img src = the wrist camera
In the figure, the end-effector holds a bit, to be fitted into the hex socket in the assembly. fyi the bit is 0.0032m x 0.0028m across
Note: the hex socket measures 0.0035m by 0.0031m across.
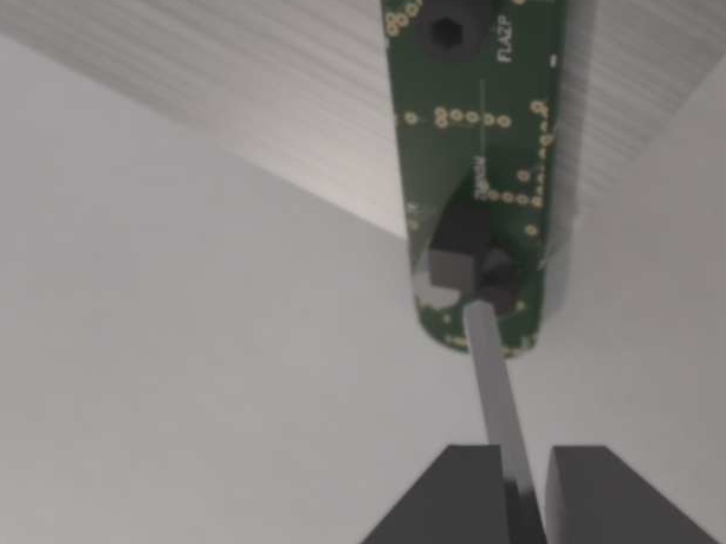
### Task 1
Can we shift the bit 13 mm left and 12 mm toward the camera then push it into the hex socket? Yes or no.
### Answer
No. Tilt the bit's back end 18° left and 16° away from the camera, pivoting on its tip. Then make that move, and slide it straight in.

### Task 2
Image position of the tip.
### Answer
[477, 310]

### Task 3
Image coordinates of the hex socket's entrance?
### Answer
[446, 34]

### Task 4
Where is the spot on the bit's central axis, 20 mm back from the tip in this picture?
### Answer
[513, 483]

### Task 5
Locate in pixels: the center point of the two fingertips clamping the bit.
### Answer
[522, 470]

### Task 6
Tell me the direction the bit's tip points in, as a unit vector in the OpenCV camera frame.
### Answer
[-0.09, -0.64, 0.76]

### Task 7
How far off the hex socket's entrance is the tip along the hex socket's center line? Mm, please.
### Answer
22 mm

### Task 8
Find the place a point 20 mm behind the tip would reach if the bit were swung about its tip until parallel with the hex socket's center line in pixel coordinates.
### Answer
[414, 497]

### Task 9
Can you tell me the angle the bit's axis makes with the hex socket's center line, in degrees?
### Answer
24°
